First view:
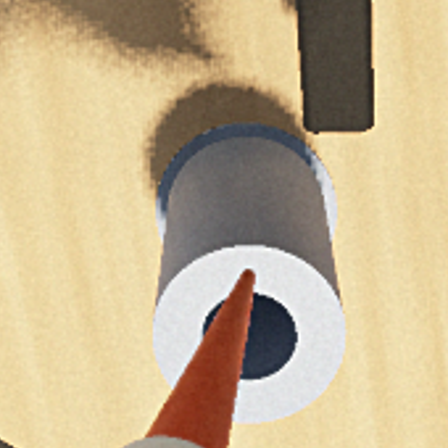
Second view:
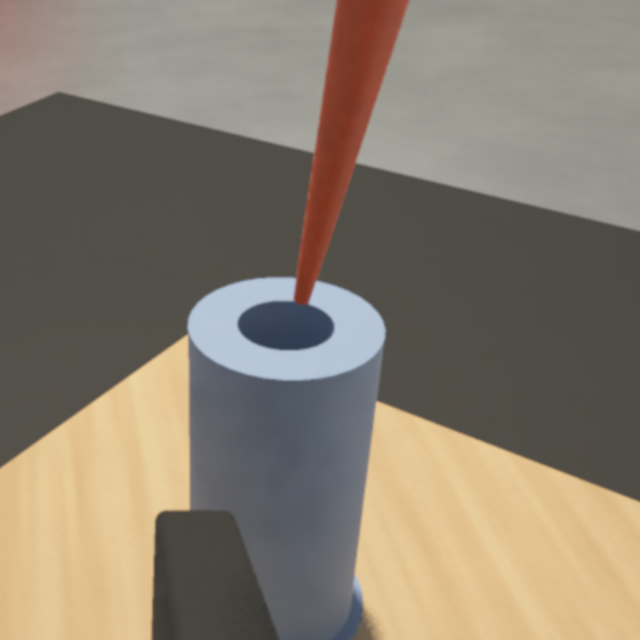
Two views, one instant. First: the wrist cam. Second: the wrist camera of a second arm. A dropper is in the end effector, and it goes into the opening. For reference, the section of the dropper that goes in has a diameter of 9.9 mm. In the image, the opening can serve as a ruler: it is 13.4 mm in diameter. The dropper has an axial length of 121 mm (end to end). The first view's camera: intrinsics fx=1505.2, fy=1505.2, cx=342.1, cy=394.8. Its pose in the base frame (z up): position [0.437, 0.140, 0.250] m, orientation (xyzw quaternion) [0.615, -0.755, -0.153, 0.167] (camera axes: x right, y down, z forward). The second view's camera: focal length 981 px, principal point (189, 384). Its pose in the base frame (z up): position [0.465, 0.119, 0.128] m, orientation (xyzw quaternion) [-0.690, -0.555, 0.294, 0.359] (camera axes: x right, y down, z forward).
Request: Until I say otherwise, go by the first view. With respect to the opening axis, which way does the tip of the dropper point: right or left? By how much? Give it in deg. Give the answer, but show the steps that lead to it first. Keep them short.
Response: Tip at (248, 275)
30 mm back along its center line: (208, 387)
If it were straight, that would be at (251, 374)
The difference has a component of 43.1 px left
At about 9.05 px/mm, that's 43.1 / 9.05 = 4.8 mm
Its back end leans asin(4.8 / 30) = 9° that way, so its tip points right
=> right, 9°
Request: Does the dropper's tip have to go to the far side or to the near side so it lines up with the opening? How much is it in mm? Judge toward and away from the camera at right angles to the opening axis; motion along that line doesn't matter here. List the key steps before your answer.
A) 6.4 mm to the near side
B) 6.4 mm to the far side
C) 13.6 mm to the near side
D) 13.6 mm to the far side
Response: The first view: tip at (248, 275), opening at (249, 337)
The second view: tip at (301, 300), opening at (285, 324)
Let g be the gap along the axis, d the offset away from the first view's camera, and s the offset to the right in the first view
s ≈ 0.1 mm
In the first view it looks -7.9 mm out along the axis: 0.4 g + 0.92 d = -7.9
In the second view it looks 2.9 mm out along the axis: 0.86 g + 0.51 d - 0.07 s = 2.9
Solving: g = 11.4 mm, d = -13.6 mm
=> D
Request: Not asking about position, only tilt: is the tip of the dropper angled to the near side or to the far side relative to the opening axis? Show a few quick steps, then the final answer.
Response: Tip at (248, 275)
30 mm back along its center line: (208, 387)
If it were straight, that would be at (251, 374)
The difference has a component of 13.0 px to the far side
At about 8.16 px/mm, that's 13.0 / 8.16 = 1.6 mm
Its back end leans asin(1.6 / 30) = 3° that way, so its tip points to the near side
=> near side
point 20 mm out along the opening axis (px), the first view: (250, 400)
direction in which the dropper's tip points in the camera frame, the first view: [0.10, -0.48, 0.87]
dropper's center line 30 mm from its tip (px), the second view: (361, 44)
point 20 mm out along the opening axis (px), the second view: (293, 188)
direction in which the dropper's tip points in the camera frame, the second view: [-0.15, 0.84, 0.52]
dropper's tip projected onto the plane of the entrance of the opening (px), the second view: (295, 380)
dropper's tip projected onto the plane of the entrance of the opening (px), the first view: (248, 244)
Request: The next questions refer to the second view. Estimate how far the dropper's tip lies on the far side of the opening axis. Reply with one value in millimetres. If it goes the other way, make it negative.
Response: -13.6
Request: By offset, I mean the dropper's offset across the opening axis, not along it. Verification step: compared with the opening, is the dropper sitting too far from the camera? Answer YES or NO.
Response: NO
